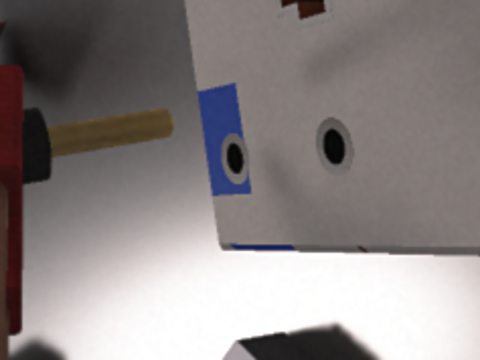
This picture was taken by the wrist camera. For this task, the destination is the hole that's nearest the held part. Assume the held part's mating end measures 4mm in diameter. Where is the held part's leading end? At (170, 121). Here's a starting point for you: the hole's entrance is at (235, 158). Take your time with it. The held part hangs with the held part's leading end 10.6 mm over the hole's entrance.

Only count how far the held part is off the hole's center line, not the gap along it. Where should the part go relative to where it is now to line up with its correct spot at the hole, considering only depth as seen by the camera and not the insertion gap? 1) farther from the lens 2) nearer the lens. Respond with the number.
1
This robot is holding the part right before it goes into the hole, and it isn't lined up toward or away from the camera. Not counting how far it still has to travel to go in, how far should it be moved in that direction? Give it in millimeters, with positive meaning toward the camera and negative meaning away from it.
-2.1 mm
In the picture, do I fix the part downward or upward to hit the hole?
Fix it downward in the picture.
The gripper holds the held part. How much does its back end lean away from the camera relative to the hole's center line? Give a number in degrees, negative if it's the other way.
8
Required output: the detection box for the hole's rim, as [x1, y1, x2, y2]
[226, 142, 243, 174]
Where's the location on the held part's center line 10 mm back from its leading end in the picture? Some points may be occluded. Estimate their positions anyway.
(99, 133)
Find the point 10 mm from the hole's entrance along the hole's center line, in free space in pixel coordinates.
(171, 165)
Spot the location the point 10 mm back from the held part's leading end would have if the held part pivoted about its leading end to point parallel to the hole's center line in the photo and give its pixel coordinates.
(102, 128)
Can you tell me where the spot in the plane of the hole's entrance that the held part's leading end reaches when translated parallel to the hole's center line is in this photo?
(237, 115)
